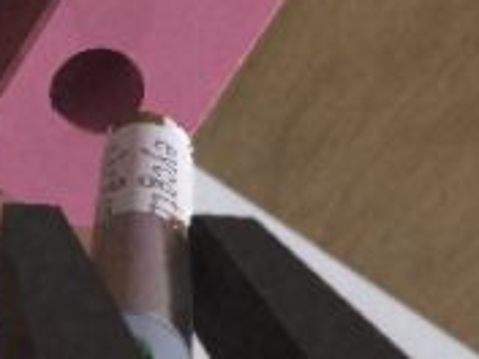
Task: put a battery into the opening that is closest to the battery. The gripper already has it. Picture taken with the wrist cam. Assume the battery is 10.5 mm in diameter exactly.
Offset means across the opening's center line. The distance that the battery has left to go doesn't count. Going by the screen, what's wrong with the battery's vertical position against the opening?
It's low
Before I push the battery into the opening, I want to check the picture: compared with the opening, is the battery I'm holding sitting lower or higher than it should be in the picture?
lower
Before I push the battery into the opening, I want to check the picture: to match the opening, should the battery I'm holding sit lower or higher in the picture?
higher
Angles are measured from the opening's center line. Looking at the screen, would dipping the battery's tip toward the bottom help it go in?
Yes
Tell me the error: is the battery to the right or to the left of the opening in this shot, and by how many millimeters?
To the right, 1.8 millimeters
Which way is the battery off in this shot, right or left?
It's off to the right.
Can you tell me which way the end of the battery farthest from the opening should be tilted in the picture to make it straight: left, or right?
Right
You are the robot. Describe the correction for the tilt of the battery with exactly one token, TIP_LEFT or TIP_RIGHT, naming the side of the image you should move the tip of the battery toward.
TIP_LEFT
